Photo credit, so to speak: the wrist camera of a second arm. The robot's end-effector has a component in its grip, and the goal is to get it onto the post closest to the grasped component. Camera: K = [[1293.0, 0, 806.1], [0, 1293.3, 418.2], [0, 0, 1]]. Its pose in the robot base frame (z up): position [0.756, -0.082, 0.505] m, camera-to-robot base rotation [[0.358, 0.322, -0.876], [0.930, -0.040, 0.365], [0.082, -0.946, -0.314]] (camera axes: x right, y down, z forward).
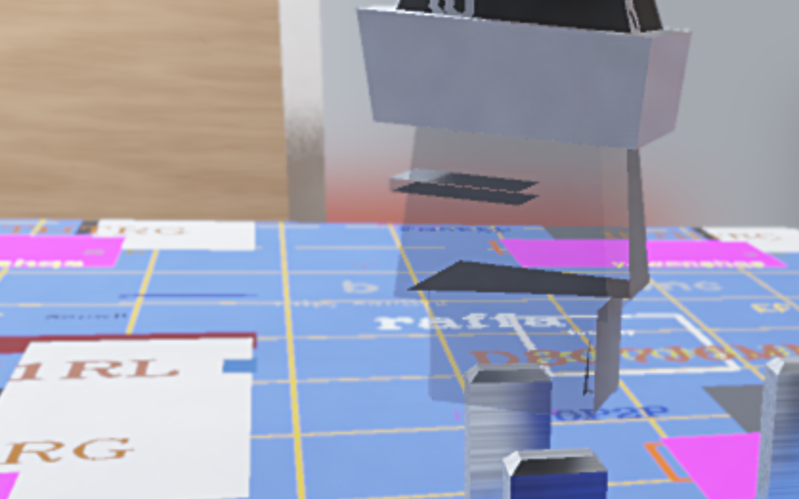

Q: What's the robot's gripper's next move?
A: Roll the component 28° counterclockwise, as seen from its top. Move the component 3 mm right and 2 mm away from the camera. Then push it straight on.

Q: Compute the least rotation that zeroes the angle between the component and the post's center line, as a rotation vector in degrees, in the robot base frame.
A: [0, -1, 0]

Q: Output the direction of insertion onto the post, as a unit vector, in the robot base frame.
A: [0.00, 0.00, -1.00]

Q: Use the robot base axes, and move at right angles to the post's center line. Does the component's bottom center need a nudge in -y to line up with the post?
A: no
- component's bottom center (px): (526, 393)
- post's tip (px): (555, 453)
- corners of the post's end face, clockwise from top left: (517, 451), (588, 447), (593, 455), (521, 459)
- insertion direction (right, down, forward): [-0.08, 0.95, 0.31]
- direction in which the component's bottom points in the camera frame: [-0.09, 0.94, 0.33]
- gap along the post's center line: 8 mm
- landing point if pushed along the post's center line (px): (525, 460)
